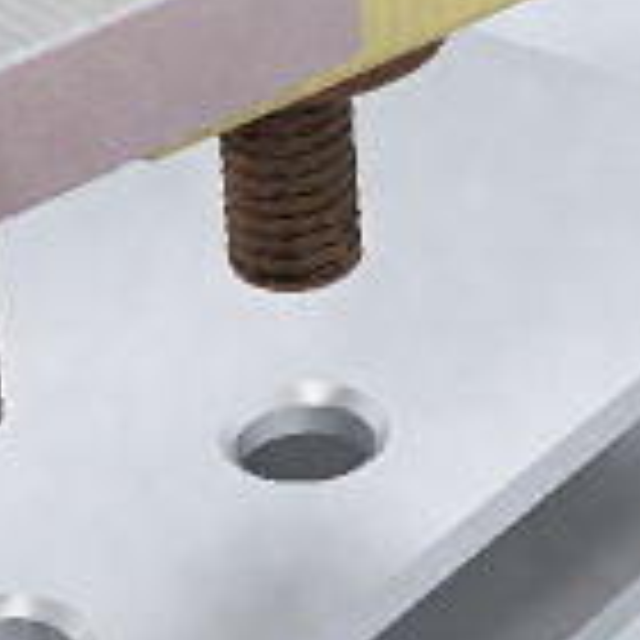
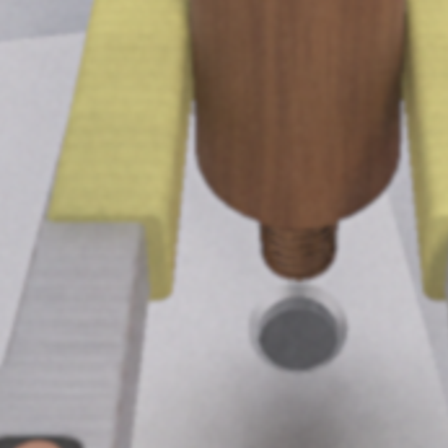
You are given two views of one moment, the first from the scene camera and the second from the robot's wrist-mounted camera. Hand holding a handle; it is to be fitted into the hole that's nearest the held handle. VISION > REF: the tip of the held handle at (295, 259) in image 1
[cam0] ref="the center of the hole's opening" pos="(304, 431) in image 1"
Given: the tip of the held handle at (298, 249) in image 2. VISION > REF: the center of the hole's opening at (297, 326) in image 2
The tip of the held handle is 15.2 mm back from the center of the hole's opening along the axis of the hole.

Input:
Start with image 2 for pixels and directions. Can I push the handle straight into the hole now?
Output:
Yes. It's lined up and straight, so guide it straight in.
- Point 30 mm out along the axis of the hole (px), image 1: (280, 80)
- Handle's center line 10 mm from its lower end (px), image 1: (286, 139)
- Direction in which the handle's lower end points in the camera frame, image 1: [0.06, 0.88, 0.48]
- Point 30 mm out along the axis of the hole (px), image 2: (297, 168)
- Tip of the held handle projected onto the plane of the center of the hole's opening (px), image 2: (298, 325)
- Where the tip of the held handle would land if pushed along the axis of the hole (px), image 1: (306, 431)

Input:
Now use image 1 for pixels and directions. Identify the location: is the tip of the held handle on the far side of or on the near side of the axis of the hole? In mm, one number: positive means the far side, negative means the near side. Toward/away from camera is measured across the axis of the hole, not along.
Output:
0.0
